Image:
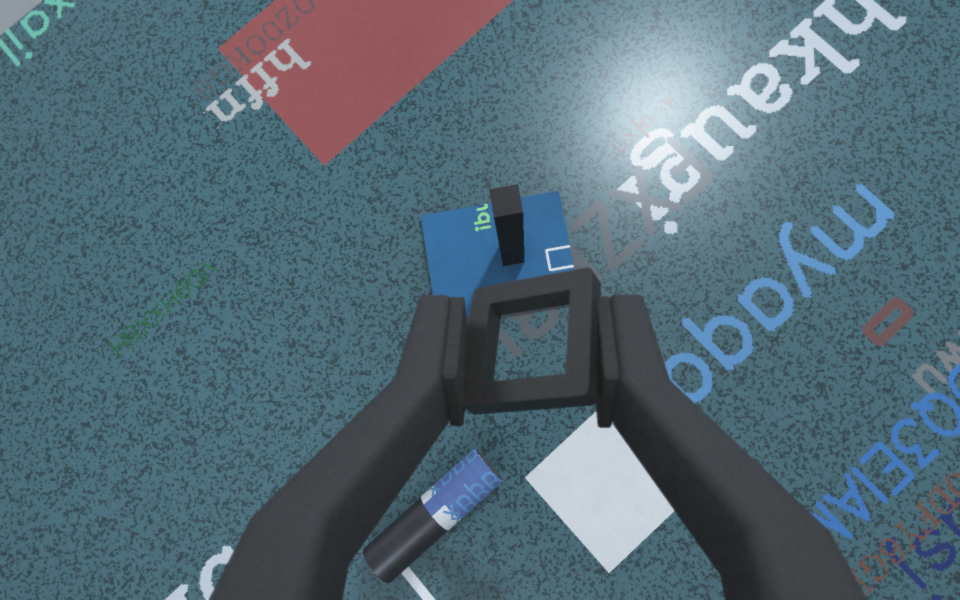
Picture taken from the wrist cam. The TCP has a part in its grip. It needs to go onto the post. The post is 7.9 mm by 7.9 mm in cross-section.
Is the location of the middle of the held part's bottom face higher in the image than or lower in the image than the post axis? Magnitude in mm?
Lower, 43.7 mm

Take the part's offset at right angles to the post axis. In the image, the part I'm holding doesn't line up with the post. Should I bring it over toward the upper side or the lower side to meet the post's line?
upper

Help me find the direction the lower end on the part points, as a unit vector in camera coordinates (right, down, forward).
[0.48, 0.49, 0.73]

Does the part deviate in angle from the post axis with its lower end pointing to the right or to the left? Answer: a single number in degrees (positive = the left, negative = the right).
-25

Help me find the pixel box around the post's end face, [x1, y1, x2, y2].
[488, 183, 523, 217]

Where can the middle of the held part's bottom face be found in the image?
(536, 347)

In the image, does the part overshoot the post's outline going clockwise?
Yes.

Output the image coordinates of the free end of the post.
(505, 200)

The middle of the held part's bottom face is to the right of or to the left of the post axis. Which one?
Right

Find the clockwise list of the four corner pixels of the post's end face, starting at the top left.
(488, 189), (518, 183), (523, 212), (493, 217)

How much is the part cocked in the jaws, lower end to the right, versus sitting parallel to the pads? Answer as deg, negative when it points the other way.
25

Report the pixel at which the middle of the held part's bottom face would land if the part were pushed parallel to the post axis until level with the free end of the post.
(534, 364)

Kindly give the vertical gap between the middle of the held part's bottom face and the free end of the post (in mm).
48.2 mm

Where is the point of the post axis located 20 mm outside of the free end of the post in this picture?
(502, 173)

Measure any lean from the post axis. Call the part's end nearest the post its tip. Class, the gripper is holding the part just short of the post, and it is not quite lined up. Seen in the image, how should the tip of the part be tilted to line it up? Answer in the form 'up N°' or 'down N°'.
up 21°

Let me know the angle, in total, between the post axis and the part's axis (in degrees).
33 deg
